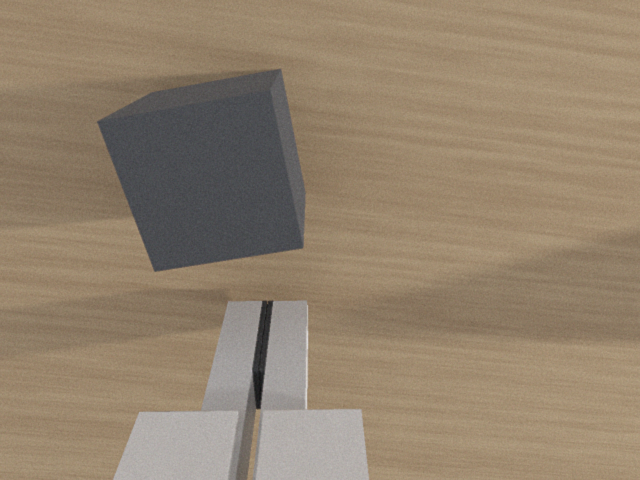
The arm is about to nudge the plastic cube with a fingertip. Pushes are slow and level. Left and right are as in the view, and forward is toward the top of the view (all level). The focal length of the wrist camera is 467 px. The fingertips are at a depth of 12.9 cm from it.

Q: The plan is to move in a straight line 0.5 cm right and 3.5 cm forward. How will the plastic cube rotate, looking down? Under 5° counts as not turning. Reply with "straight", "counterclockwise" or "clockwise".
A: counterclockwise

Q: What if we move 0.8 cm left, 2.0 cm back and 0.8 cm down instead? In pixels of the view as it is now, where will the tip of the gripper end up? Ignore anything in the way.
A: [248, 355]
